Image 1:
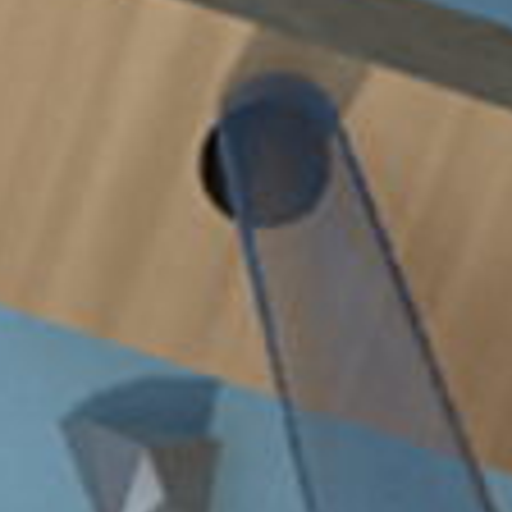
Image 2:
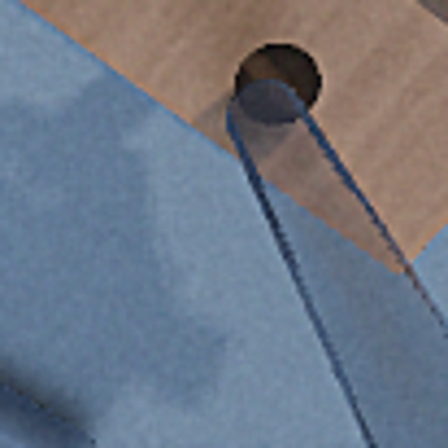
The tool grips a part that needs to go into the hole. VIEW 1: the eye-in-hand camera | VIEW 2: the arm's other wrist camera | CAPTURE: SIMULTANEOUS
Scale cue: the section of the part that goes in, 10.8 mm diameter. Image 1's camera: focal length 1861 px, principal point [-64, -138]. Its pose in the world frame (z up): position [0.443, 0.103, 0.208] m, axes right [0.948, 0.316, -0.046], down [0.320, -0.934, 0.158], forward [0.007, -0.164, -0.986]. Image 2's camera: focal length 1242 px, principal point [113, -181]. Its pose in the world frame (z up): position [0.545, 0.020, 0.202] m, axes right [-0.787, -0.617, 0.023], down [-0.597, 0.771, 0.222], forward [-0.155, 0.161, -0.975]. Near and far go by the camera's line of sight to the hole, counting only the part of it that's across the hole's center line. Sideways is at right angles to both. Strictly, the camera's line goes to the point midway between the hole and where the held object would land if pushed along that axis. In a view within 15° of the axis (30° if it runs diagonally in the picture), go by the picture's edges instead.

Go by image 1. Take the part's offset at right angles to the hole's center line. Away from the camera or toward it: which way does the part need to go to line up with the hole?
away
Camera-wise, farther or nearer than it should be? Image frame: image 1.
Nearer
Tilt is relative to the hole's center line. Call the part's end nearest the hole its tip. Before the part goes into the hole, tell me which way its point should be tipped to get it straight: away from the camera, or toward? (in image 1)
Away
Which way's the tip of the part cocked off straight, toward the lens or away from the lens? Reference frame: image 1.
Toward
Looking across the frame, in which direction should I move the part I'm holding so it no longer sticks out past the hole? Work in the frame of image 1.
To the left.
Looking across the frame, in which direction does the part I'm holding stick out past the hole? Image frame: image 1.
To the right.
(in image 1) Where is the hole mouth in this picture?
[265, 165]
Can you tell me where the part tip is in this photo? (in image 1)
[276, 125]
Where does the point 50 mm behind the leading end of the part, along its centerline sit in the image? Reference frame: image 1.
[383, 463]
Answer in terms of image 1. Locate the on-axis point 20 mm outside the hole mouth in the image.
[297, 246]
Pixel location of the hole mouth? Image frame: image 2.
[278, 84]
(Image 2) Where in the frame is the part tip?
[264, 116]
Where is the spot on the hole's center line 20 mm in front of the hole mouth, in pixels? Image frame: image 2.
[303, 156]
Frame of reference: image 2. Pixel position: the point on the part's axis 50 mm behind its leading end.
[362, 294]
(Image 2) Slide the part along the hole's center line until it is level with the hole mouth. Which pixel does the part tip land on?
[262, 110]
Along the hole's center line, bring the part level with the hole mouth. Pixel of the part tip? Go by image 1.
[273, 119]
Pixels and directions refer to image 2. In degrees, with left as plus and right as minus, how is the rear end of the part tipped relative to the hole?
-4.5°
